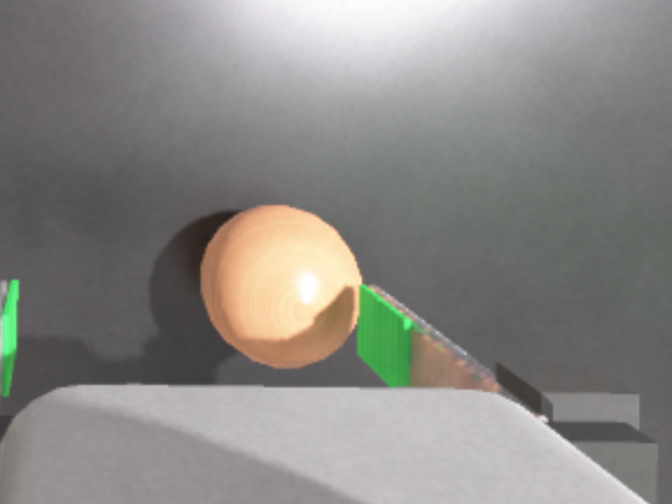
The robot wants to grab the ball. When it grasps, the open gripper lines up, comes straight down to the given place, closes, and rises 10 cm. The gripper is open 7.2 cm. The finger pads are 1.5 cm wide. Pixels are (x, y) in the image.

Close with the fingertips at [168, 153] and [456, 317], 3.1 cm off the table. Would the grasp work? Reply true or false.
false
